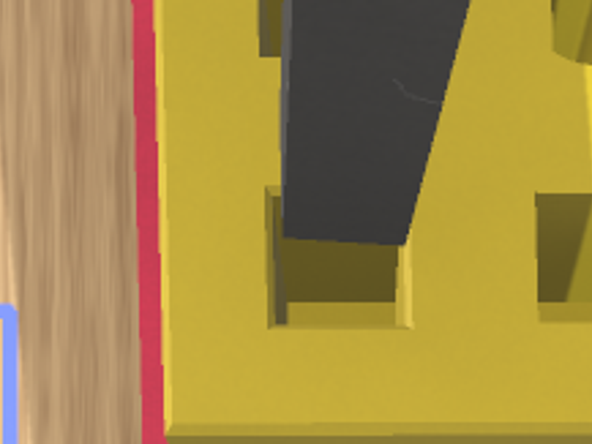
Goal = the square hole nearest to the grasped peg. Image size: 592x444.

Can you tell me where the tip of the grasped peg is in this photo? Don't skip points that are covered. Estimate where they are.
(342, 184)

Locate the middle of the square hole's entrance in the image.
(338, 257)

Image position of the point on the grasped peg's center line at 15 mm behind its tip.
(356, 78)

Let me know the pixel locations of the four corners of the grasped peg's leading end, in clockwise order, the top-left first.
(286, 125), (395, 134), (397, 242), (289, 235)

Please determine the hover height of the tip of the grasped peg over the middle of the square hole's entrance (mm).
6.9

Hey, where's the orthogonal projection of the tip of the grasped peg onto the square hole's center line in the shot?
(337, 218)

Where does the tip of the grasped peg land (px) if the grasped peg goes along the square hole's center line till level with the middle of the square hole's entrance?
(343, 224)

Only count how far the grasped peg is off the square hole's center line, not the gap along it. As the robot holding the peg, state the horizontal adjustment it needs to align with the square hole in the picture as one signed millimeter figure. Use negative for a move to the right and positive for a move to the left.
+0.7 mm

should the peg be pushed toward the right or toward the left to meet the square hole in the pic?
toward the left

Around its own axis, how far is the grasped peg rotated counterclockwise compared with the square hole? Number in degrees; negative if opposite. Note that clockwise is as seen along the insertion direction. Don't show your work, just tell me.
0

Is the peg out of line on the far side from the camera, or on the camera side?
On the far side from the camera, 3.5 mm.

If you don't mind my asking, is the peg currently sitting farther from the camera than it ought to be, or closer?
farther
